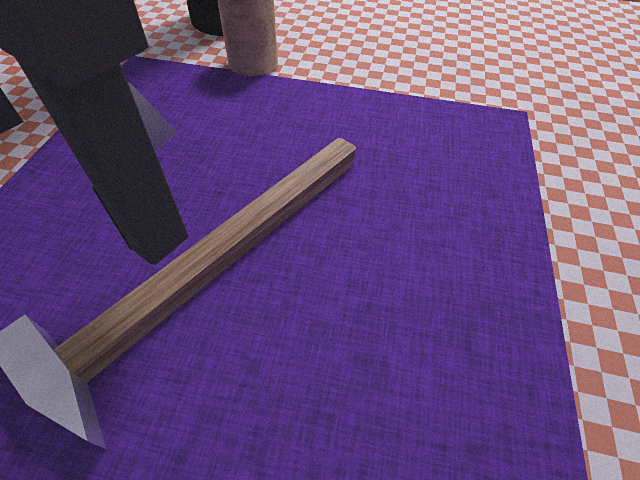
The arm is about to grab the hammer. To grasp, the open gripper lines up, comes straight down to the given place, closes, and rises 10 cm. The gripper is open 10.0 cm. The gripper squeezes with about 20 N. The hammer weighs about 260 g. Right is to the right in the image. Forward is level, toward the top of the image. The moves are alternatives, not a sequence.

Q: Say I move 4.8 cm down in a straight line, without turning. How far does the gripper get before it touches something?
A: All the way

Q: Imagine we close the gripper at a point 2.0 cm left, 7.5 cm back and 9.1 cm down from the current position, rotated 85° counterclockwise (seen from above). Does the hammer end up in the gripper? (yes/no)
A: yes

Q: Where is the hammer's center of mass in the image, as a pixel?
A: [84, 348]

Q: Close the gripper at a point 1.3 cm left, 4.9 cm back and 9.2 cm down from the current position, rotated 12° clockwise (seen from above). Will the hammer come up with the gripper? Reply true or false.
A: true

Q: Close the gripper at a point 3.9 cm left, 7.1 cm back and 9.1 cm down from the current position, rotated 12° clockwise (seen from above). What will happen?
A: It slips out as the fingers close.

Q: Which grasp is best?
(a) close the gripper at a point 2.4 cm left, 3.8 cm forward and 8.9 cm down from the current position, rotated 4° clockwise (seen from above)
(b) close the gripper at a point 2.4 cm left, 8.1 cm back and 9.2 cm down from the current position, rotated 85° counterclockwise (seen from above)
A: (b)

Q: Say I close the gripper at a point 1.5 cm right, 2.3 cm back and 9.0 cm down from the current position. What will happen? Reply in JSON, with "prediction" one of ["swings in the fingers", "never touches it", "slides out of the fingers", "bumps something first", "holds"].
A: {"prediction": "holds"}

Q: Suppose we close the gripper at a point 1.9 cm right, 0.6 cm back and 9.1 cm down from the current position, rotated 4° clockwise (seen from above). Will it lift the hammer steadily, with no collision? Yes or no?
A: Yes

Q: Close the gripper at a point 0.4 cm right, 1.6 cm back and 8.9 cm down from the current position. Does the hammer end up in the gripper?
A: Yes

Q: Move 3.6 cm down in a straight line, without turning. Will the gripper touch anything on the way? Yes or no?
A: No
